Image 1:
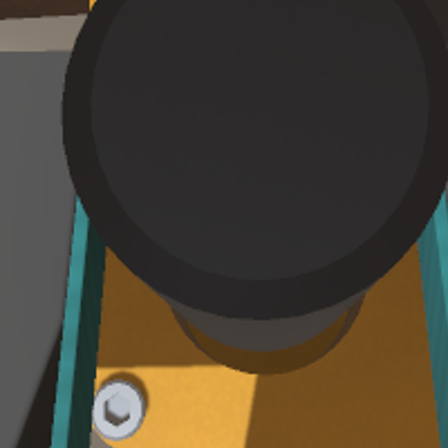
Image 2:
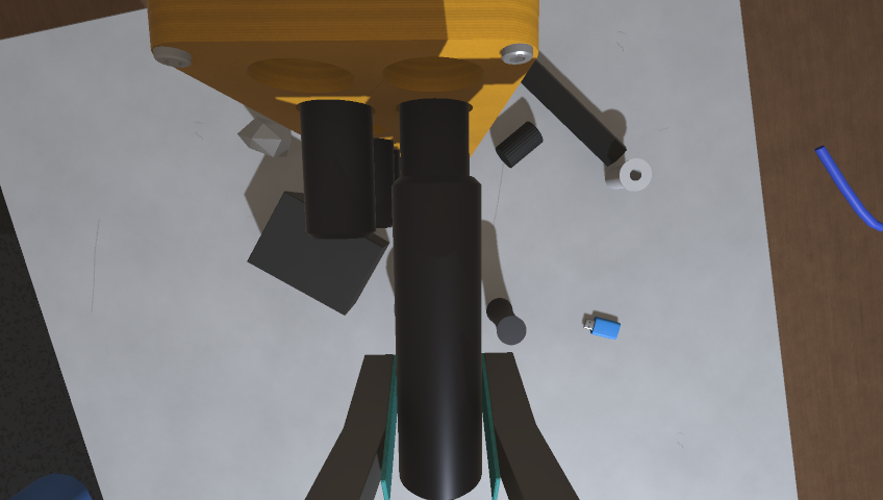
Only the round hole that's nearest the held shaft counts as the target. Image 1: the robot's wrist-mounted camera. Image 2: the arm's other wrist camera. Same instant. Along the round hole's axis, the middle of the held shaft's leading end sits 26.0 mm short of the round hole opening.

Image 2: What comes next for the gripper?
It's lined up and straight, so push it straight in.
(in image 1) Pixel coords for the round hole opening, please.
(265, 259)
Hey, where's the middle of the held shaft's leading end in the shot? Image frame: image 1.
(261, 233)
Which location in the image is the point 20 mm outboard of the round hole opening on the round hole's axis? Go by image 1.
(265, 245)
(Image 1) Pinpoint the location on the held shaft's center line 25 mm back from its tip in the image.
(261, 209)
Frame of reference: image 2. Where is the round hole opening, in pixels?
(433, 76)
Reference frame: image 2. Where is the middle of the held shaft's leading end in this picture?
(436, 177)
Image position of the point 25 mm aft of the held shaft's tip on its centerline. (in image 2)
(437, 269)
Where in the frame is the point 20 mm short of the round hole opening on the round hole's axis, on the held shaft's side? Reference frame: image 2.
(434, 154)
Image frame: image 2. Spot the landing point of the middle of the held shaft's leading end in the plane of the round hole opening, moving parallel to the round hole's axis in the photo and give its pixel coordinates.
(434, 77)
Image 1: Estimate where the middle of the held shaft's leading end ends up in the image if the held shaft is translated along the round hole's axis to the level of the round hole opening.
(262, 252)
